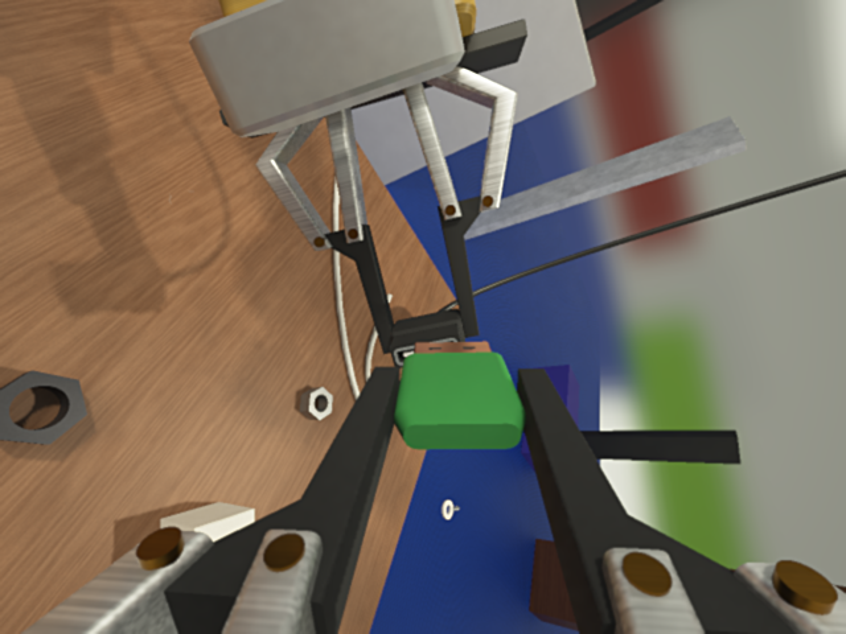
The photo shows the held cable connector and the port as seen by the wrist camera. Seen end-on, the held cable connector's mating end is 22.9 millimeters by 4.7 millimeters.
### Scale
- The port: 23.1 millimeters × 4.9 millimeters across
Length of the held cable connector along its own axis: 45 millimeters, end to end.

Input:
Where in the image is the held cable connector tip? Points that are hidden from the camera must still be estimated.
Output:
x=451, y=348
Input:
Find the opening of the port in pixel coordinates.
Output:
x=426, y=351
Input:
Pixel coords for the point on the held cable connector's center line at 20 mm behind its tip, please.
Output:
x=455, y=378
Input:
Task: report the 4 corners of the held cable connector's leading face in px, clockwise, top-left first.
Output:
x=414, y=342, x=488, y=341, x=488, y=355, x=415, y=356
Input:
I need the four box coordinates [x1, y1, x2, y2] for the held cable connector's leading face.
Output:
[414, 341, 488, 356]
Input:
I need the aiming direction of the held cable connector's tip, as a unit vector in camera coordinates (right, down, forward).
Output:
[0.02, -0.31, 0.95]
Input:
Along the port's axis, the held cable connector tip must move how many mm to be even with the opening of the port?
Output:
27.1 mm
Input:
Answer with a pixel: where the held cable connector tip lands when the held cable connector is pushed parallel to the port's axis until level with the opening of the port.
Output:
x=450, y=320
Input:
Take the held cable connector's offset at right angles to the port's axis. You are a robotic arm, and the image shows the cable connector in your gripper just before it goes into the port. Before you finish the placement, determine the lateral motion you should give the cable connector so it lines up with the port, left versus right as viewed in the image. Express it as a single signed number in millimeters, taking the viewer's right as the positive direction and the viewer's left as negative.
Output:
-8.7 mm
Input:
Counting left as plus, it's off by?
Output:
-8.7 mm
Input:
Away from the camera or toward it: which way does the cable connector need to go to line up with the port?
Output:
away
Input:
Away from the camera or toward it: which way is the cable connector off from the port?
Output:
toward
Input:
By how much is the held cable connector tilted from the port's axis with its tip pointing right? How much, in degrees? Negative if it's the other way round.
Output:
-2
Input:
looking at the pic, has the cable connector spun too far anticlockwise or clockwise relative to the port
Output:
clockwise
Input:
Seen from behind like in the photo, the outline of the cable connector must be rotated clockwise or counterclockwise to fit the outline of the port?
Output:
counterclockwise
